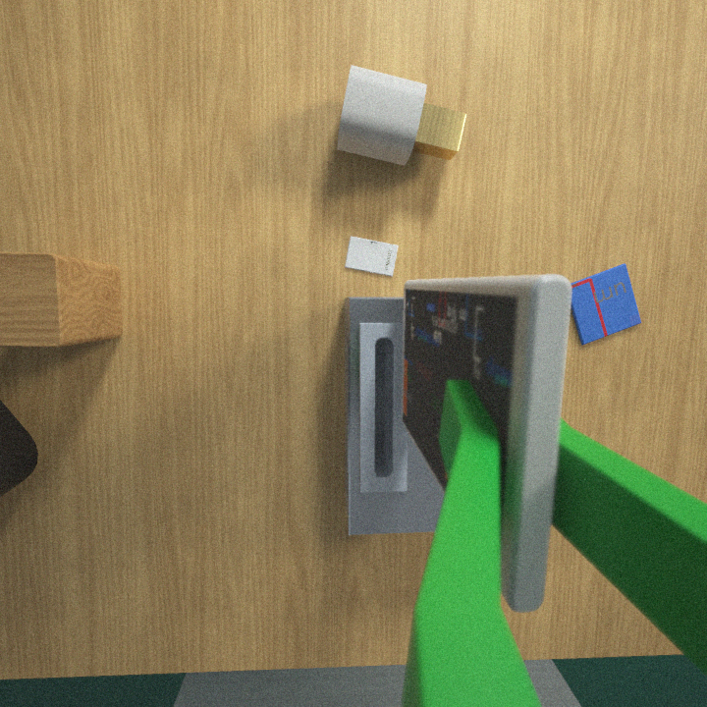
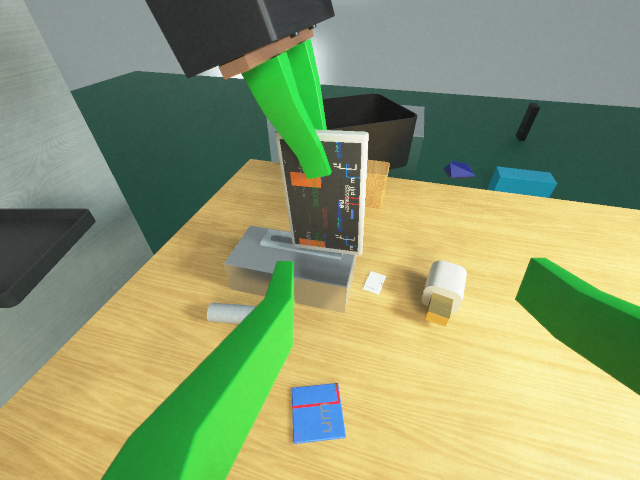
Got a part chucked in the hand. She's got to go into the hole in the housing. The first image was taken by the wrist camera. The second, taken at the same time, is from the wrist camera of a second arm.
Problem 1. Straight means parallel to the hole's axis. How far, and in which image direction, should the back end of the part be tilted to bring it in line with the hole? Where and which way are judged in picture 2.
3° to the right

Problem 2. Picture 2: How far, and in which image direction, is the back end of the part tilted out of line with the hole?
3° to the left

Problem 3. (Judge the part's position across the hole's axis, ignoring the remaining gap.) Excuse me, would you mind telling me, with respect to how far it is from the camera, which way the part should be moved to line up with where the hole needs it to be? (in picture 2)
Farther from the camera

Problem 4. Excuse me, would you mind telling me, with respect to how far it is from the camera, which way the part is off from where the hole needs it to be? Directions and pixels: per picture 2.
Too near the camera
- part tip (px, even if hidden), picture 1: (410, 354)
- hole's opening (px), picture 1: (384, 409)
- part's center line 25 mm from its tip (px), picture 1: (424, 366)
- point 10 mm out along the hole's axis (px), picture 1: (387, 415)
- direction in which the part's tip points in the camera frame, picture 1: [-0.08, -0.17, 0.98]
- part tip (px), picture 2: (326, 249)
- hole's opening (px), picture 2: (302, 242)
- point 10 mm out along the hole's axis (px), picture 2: (302, 234)
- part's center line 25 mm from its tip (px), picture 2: (325, 227)
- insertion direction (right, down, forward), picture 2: [0.00, 0.75, 0.66]
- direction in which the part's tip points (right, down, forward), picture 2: [0.06, 0.75, 0.66]
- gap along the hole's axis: 6.5 mm
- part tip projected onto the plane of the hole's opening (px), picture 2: (326, 254)
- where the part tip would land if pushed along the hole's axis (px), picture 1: (407, 352)

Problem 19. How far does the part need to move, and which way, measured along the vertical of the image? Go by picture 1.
25.9 mm toward the bottom

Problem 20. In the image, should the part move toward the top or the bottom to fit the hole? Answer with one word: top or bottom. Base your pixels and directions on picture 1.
bottom
